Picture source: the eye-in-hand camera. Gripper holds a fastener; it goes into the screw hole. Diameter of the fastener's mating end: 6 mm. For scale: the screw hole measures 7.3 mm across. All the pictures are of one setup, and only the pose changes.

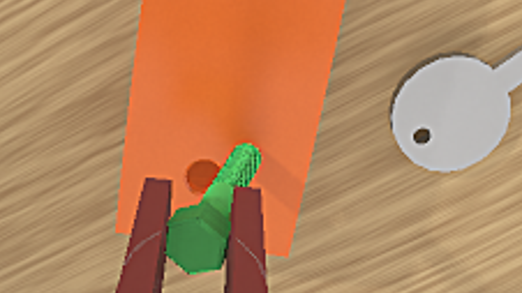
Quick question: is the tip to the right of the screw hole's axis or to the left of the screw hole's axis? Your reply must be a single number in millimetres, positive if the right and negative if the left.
8

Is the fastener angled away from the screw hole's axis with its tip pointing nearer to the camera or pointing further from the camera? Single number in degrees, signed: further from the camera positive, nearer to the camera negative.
0
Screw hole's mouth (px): (205, 178)

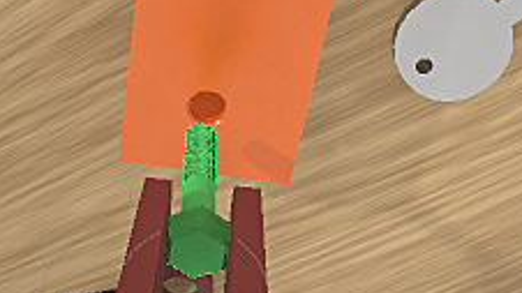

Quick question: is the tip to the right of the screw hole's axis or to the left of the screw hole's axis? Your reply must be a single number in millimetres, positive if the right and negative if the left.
-1

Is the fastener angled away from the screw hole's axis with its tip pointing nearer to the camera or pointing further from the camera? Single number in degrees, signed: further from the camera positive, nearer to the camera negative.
0
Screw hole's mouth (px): (207, 108)
